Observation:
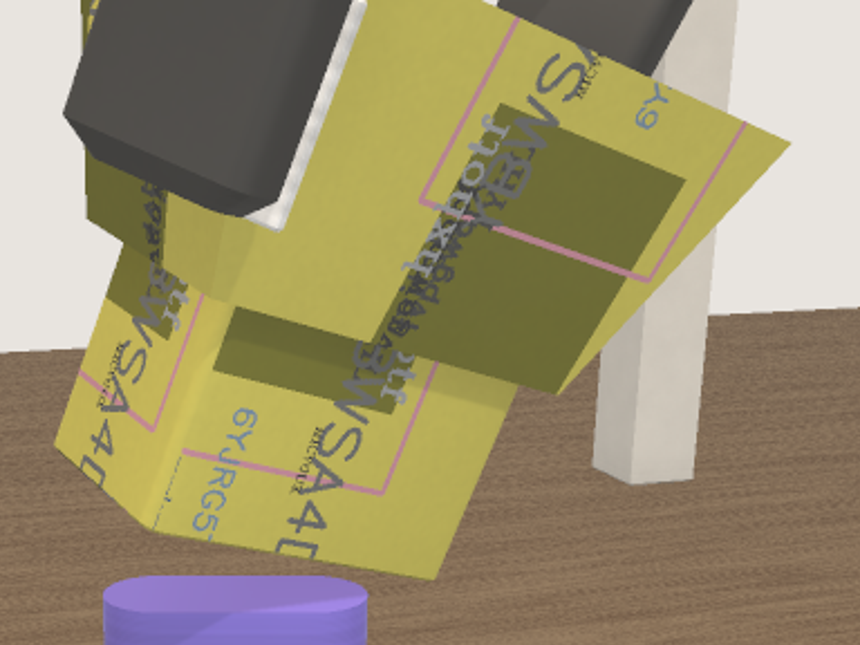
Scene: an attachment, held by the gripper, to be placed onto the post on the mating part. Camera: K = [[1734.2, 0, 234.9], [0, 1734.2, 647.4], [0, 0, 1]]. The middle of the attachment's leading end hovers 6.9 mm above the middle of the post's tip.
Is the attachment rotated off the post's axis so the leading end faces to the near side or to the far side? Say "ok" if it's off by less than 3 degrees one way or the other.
ok

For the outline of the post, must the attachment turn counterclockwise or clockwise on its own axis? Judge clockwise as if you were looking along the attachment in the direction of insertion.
clockwise

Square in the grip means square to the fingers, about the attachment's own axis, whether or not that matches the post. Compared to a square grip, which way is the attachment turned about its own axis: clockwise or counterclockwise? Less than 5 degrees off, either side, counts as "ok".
clockwise

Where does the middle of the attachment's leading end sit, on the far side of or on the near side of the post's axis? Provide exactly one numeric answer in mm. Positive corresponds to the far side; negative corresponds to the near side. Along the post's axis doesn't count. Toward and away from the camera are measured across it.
1.5

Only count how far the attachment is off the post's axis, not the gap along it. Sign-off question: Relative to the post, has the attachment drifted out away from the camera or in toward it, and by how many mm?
Out away from the camera, 1.5 mm

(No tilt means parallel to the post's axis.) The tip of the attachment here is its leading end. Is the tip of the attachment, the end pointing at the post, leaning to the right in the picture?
No
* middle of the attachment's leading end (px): [247, 515]
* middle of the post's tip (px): [235, 593]
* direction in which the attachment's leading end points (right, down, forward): [-0.35, 0.88, 0.31]
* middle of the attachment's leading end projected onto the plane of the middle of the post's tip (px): [246, 588]
